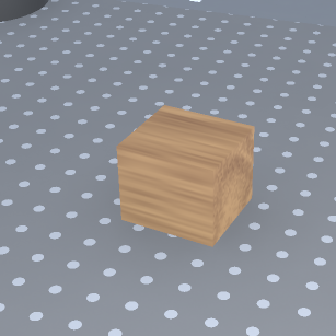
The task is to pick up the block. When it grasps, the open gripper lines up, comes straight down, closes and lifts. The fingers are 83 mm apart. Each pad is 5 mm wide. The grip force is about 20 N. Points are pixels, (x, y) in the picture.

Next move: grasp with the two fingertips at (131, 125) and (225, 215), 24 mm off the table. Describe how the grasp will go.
It's held firmly, and lifts cleanly.
